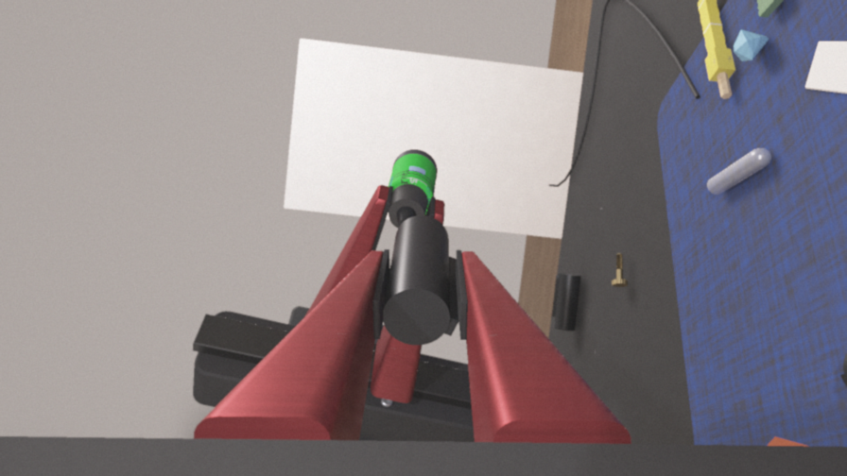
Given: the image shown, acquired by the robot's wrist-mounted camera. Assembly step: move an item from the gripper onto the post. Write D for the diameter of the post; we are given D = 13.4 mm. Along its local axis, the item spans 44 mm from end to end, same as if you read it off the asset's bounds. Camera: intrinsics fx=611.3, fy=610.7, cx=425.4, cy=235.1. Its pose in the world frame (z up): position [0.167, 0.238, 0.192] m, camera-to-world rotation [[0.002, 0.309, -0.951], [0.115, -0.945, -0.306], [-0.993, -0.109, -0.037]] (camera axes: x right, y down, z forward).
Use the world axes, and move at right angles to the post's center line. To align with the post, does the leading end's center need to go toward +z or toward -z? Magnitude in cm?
+z, 0.63 cm

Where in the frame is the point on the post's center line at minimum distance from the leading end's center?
(402, 233)

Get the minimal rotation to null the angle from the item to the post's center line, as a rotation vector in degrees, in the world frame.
[0, -2, -4]

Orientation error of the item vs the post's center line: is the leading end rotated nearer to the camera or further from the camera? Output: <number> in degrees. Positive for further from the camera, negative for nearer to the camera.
4.3

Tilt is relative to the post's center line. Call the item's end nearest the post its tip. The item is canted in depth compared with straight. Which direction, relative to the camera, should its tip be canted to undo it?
Toward the camera

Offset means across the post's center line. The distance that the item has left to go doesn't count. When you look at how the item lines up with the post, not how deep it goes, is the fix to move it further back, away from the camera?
No

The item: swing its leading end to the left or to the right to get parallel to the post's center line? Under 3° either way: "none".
none

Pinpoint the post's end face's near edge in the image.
(405, 219)

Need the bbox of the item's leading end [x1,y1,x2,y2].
[395, 215, 448, 262]

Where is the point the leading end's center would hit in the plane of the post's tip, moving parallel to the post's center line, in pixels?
(423, 230)

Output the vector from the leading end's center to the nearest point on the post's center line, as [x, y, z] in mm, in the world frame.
[0.0, 1.2, 6.3]

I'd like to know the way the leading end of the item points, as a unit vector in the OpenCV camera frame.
[0.03, -0.44, 0.90]

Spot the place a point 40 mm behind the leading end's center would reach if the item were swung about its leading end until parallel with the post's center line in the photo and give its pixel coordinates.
(411, 316)

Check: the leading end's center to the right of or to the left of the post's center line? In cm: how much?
right, 0.64 cm

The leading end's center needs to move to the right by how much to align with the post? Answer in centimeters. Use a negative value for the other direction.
-0.64

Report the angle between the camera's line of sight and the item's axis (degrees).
26.4°

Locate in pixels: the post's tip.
(404, 224)

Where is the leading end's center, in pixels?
(422, 239)

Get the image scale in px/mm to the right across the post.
3.1

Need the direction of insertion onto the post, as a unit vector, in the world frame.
[-0.98, 0.21, -0.04]

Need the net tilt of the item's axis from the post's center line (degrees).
4.5°

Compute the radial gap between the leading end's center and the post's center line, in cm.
0.64 cm
